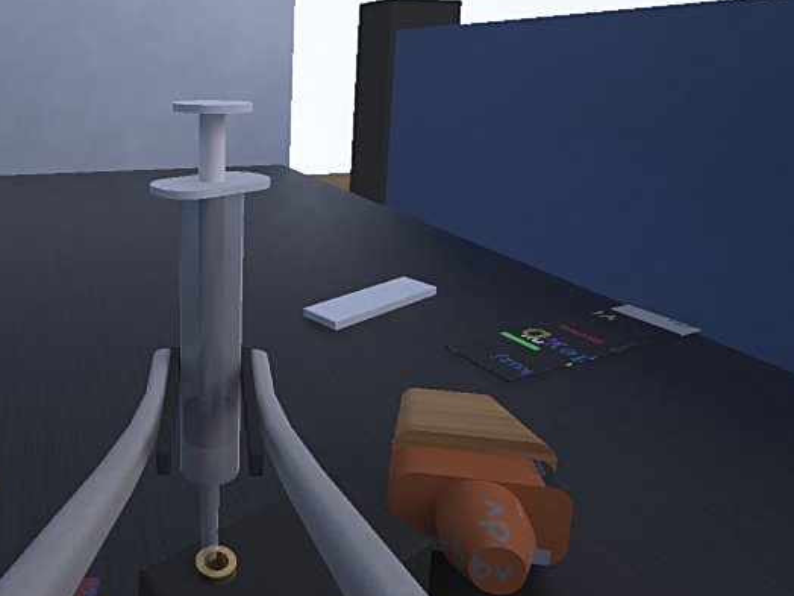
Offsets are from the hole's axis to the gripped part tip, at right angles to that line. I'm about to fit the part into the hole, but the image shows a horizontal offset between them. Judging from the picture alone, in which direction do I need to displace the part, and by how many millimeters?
Right, 2 mm.
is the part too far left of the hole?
yes
